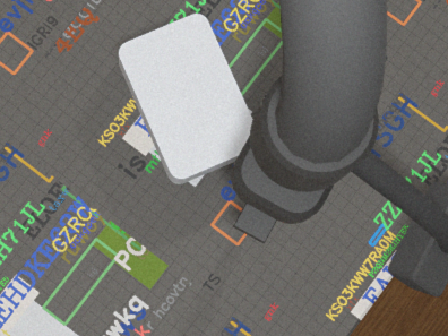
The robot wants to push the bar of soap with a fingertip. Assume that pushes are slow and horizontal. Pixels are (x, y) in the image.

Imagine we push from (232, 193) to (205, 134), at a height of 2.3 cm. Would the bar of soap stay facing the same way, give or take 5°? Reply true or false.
true
